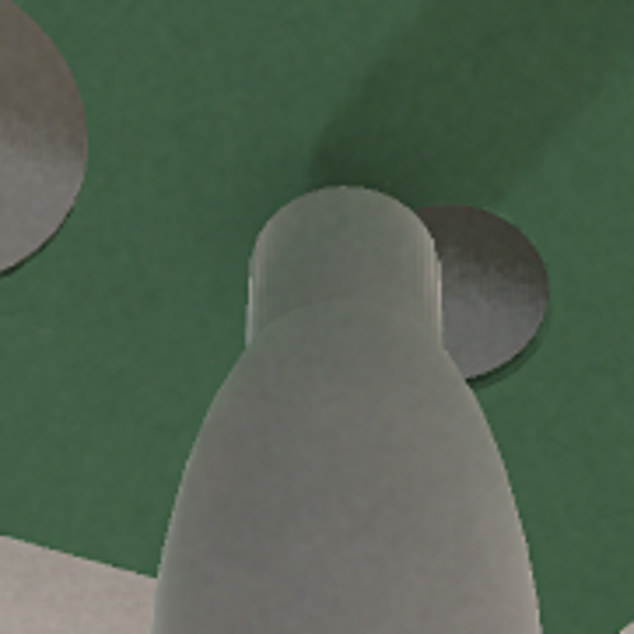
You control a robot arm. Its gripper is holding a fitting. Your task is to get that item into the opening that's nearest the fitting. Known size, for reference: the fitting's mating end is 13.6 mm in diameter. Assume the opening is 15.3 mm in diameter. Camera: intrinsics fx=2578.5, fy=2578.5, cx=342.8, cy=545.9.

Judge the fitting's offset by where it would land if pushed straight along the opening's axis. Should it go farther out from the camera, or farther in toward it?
Farther out from the camera, 5.1 mm.
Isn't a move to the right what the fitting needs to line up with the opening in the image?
Yes
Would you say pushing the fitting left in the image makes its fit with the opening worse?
Yes
